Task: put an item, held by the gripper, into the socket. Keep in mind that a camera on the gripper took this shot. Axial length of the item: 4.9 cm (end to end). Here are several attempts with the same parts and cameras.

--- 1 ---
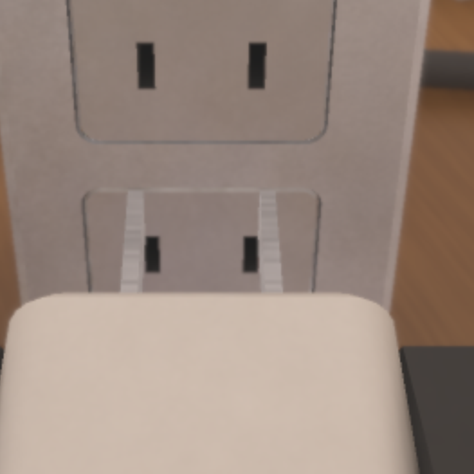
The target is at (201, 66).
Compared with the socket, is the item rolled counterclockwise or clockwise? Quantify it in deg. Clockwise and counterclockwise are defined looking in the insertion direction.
0°

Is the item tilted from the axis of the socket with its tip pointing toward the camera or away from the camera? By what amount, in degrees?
0°

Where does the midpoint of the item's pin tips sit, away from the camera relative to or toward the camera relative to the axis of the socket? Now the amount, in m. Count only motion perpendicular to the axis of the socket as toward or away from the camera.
0.0000 m

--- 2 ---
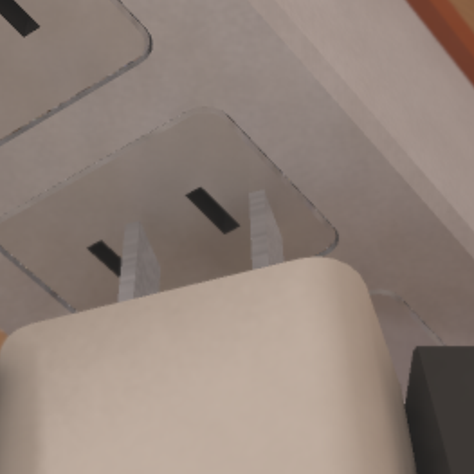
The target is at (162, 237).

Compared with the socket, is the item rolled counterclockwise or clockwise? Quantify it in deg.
Clockwise, 18°

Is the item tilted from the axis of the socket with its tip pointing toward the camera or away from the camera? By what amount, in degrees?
Away, 6°

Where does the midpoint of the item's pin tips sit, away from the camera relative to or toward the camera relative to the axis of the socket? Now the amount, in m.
Toward, 0.0037 m

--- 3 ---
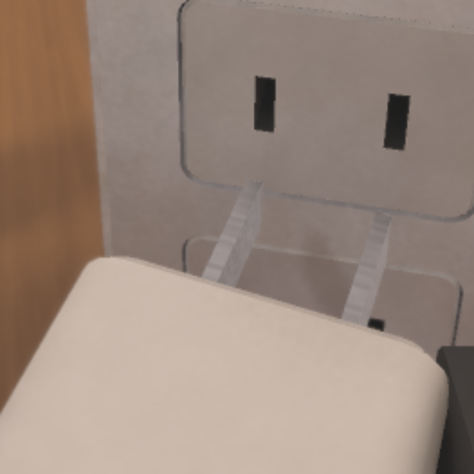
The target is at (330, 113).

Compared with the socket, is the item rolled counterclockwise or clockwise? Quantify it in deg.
0°

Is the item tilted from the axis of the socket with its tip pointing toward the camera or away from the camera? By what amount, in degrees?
Toward, 3°

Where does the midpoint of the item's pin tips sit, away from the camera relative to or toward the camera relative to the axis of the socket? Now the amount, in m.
Away, 0.0091 m

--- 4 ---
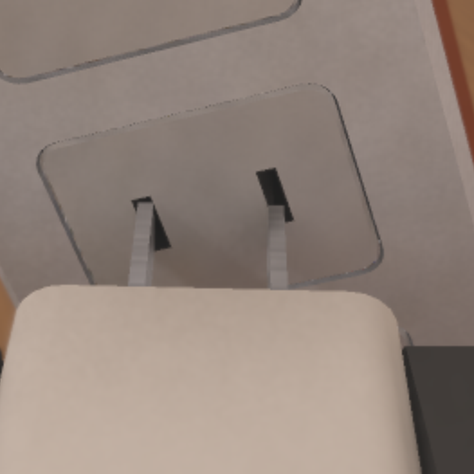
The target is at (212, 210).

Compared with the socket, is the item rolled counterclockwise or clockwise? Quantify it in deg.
Clockwise, 17°

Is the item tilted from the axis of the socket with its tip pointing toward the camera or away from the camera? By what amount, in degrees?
0°

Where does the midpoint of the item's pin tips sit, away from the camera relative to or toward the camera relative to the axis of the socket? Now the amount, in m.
Away, 0.0019 m

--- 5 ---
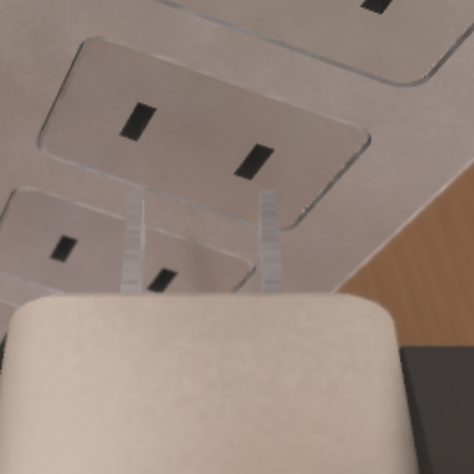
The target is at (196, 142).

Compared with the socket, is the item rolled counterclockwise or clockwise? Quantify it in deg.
Counterclockwise, 21°

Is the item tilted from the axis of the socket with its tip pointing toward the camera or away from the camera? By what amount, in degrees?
Away, 15°

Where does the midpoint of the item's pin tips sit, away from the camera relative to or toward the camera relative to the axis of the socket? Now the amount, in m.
Away, 0.0008 m

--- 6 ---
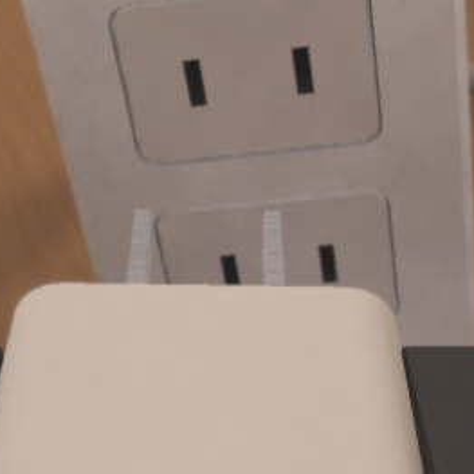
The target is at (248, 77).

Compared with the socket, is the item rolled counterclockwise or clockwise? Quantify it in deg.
Clockwise, 8°

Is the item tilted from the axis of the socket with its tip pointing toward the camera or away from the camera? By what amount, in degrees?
Away, 5°

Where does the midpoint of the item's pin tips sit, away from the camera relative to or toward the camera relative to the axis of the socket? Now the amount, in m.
Away, 0.0012 m

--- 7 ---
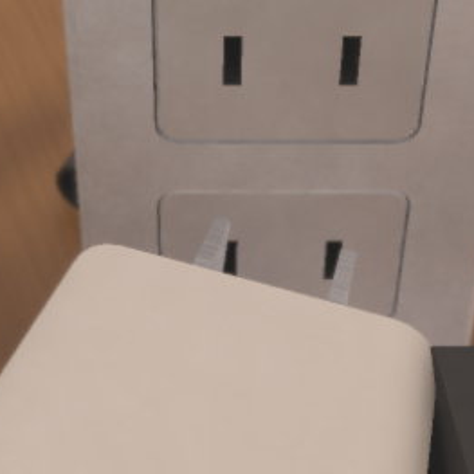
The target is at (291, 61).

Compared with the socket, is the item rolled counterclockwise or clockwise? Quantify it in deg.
Clockwise, 5°

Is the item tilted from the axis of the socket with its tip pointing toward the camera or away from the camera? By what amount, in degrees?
Away, 17°

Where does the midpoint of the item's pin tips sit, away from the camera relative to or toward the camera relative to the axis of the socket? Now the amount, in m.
Away, 0.0104 m

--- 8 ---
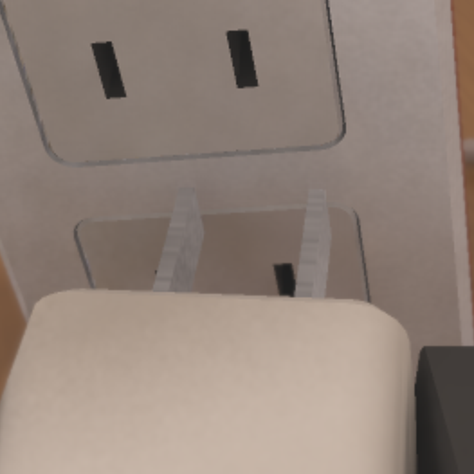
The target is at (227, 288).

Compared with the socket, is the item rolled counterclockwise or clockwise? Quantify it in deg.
Clockwise, 1°

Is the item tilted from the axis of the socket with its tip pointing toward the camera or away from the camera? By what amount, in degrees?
Toward, 1°

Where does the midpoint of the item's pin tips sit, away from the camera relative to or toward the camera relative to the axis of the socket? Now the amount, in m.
Toward, 0.0157 m
